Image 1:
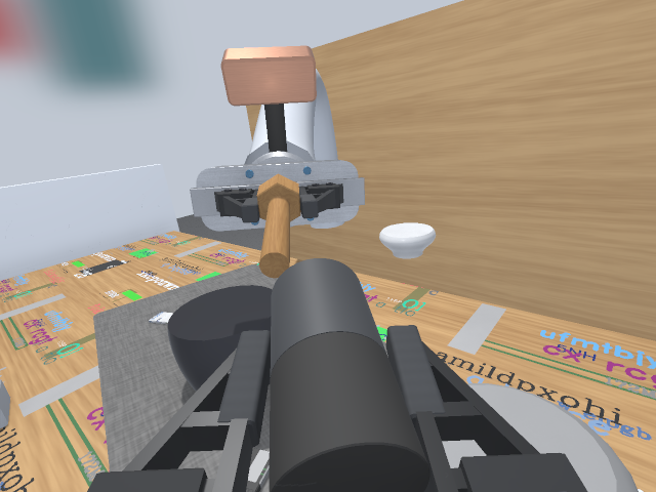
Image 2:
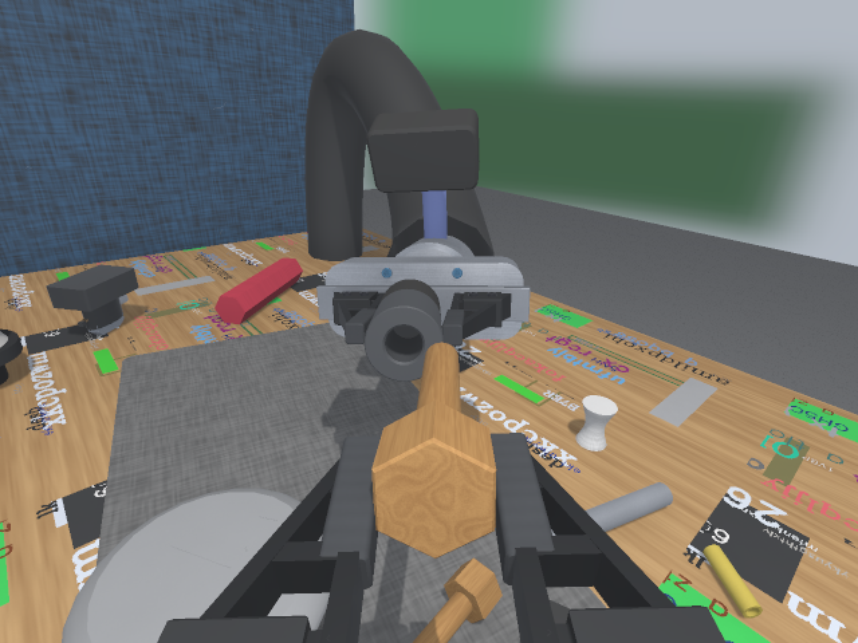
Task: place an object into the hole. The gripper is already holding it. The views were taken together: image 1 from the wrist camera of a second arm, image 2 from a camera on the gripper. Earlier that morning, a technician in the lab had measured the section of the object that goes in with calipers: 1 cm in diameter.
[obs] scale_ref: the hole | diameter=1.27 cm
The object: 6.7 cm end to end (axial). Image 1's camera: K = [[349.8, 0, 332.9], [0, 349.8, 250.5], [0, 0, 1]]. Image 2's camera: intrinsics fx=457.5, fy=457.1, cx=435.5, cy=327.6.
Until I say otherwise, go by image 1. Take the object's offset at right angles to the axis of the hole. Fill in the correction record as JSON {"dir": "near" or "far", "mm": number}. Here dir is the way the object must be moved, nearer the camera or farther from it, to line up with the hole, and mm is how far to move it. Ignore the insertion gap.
{"dir": "far", "mm": 1.2}

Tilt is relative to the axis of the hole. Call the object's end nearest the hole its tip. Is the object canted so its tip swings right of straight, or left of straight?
Left

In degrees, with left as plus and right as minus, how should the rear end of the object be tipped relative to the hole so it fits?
+2.4°

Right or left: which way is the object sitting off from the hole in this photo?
left

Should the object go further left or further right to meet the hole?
right

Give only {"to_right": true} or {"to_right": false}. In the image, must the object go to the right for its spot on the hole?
{"to_right": true}
